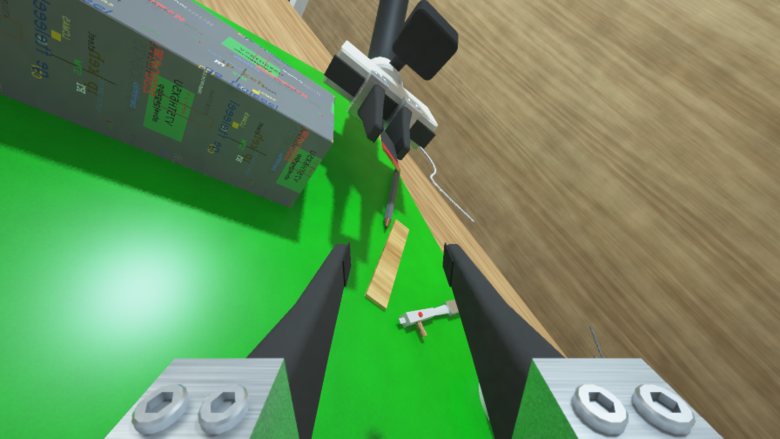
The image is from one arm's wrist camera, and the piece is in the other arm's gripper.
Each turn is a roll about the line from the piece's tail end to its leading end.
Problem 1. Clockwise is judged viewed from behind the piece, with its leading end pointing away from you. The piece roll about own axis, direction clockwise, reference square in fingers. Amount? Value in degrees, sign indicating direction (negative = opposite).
-20
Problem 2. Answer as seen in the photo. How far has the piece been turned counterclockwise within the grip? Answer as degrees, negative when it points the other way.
-20
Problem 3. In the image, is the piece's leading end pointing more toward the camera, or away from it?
Toward
